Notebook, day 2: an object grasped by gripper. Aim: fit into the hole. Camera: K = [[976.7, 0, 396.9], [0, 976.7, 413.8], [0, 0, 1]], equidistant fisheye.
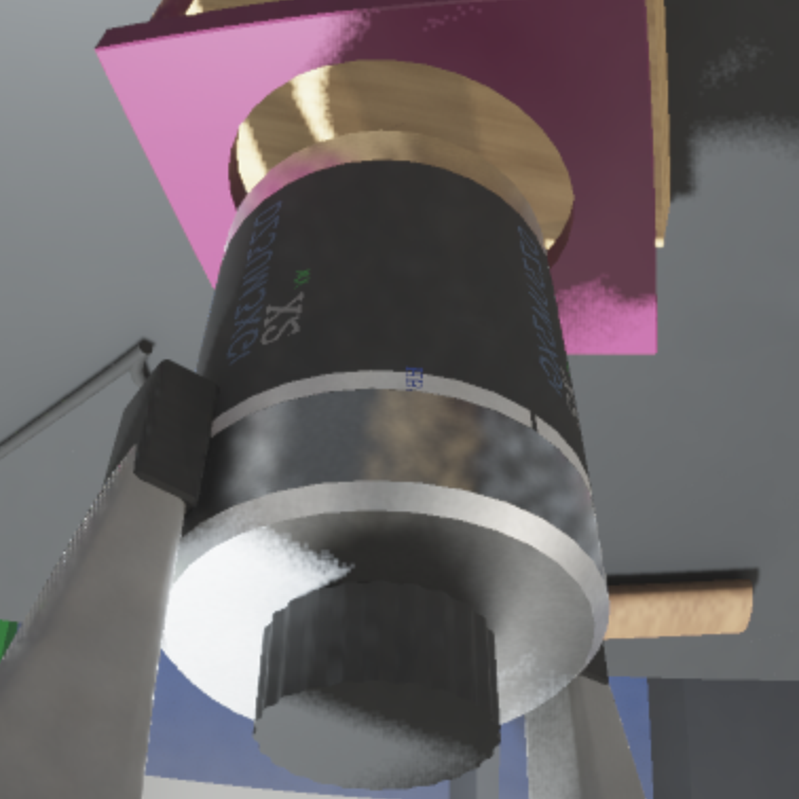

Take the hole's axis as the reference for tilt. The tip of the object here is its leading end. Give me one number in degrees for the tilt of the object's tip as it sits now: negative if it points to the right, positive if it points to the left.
+6.5°

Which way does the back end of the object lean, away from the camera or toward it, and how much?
Toward the camera, 12.8 degrees.

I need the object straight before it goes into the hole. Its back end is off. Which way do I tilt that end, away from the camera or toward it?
Away from the camera.

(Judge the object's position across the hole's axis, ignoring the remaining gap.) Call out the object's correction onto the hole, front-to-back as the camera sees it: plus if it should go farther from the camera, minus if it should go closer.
-7.5 mm

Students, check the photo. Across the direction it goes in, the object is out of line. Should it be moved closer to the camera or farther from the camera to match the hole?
Closer

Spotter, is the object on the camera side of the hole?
No
